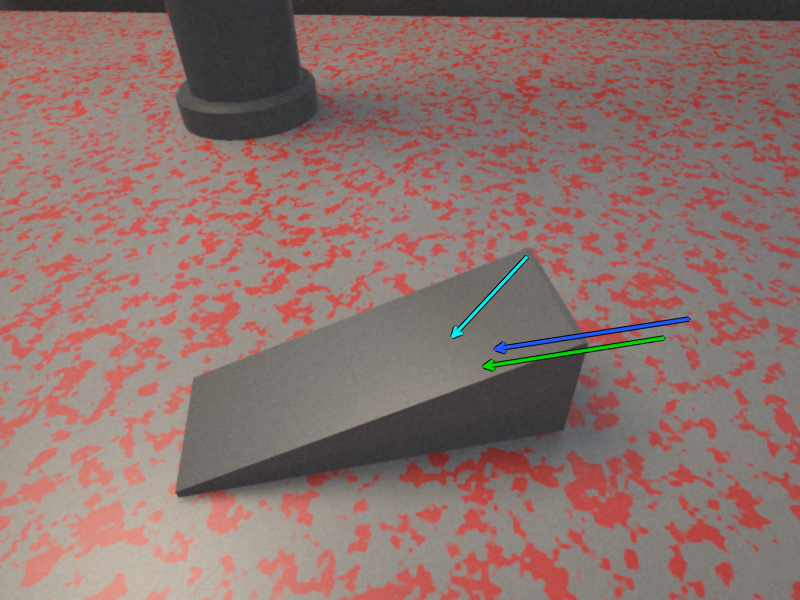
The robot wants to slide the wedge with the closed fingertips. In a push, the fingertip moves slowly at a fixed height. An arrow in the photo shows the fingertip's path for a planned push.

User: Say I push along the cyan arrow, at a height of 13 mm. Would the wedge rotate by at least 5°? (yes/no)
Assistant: yes
